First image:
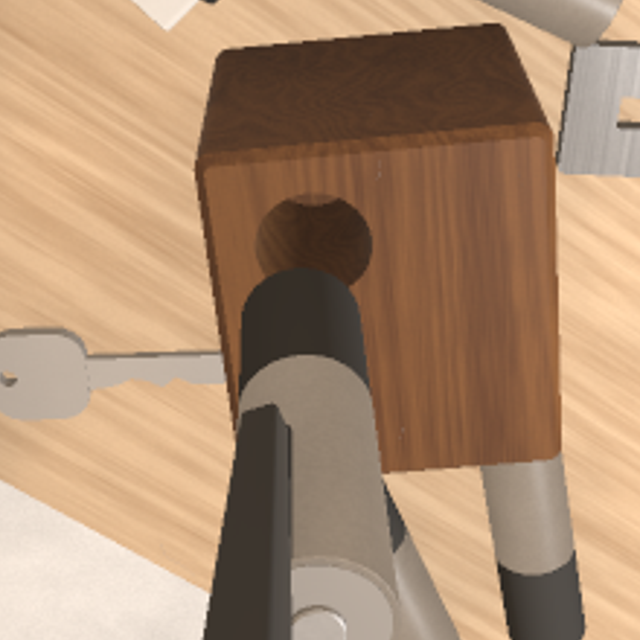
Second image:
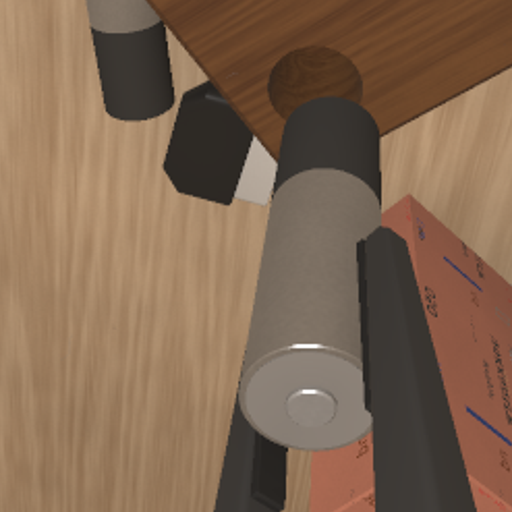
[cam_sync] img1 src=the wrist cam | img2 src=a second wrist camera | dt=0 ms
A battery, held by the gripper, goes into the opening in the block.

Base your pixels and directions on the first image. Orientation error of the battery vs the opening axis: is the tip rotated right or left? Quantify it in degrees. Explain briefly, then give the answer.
Tip at (300, 319)
50 mm back along its center line: (311, 534)
If it were straight, that would be at (298, 538)
The difference has a component of 13.3 px right
At about 8.48 px/mm, that's 13.3 / 8.48 = 1.6 mm
Its tail end leans asin(1.6 / 50) = 2° that way, so its tip points left
Answer: Left, 2°
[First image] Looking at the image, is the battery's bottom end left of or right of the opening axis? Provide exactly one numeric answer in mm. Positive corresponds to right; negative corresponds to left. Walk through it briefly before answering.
Tip at (300, 319), opening at (313, 246)
Gap along the axis ≈ 18.6 mm
Pushed straight in, it lands at (301, 261)
Its miss has a component of 12.4 px left
Scale that way ≈ 6.02 px/mm
Offset = 12.4 / 6.02 = 2.1 mm
Answer: -2.1
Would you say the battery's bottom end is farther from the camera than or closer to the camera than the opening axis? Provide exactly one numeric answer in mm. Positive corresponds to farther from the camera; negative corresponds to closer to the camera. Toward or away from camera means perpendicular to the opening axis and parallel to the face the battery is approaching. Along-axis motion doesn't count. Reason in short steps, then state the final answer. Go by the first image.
The first image: tip at (300, 319), opening at (313, 246)
The second image: tip at (331, 138), opening at (315, 89)
Let g be the gap along the axis, d the offset away from the first image's camera, and s the offset to the right in the first image
s ≈ -2.1 mm
In the first image it looks 11.2 mm out along the axis: 0.46 g + 0.89 d + 0.01 s = 11.2
In the second image it looks 9.1 mm out along the axis: 0.48 g - 0.45 d - 0.76 s = 9.1
Solving: g = 18.5 mm, d = 3.0 mm
Answer: 3.0
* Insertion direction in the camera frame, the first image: [0.00, -0.41, 0.91]
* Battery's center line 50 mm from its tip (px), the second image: (317, 320)
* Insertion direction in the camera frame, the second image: [0.02, -0.50, 0.87]
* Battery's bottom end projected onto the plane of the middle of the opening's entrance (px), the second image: (332, 91)
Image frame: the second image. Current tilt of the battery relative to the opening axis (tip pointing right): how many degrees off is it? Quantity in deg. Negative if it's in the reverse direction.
1
